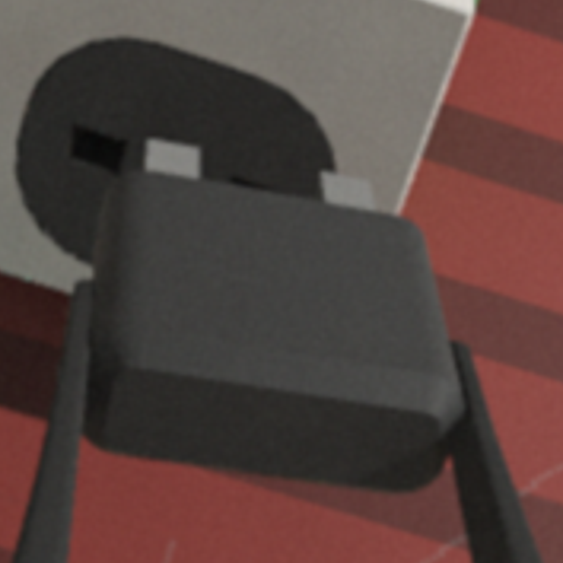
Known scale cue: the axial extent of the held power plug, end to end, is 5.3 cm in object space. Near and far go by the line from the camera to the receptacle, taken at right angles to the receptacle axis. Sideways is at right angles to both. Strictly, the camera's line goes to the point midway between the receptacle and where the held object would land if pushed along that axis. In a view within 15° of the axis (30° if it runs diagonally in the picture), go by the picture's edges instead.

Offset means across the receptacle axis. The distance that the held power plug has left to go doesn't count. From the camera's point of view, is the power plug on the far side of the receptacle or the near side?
The near side
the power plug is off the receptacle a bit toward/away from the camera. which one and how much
toward, 10 mm
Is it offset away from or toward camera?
Toward
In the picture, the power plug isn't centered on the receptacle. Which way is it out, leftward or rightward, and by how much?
Rightward, 9 mm
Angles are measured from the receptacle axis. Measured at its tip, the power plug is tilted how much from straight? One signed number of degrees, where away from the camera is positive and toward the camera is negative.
-3°
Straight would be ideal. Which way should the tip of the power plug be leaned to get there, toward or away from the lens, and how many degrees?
Away from the lens, 3°
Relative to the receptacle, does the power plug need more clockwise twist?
Yes.
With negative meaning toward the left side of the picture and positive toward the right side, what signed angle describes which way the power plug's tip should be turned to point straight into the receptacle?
+11°
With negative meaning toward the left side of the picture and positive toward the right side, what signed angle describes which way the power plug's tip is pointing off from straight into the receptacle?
-11°
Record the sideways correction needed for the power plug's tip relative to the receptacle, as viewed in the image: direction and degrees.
Right, 11°
